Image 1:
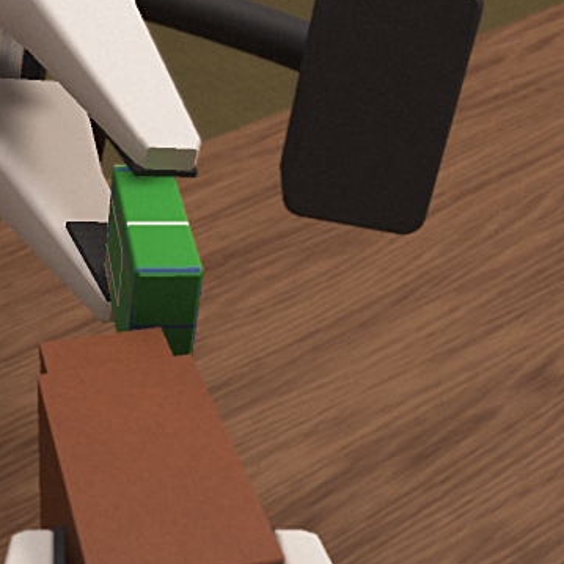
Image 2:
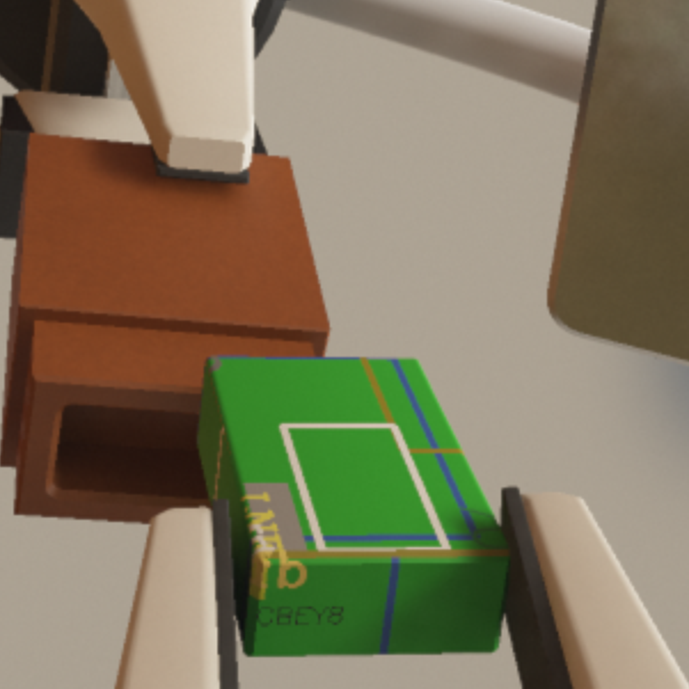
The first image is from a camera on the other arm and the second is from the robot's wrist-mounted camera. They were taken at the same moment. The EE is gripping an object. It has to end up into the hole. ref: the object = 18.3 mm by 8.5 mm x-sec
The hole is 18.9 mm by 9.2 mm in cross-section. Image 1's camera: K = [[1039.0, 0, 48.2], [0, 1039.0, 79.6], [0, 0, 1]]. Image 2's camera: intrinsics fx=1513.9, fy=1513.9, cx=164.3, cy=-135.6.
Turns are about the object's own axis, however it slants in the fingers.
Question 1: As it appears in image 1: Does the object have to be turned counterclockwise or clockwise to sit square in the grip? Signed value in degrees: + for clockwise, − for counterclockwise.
8
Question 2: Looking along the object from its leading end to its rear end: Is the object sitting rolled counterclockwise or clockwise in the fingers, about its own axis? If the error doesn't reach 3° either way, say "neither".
counterclockwise
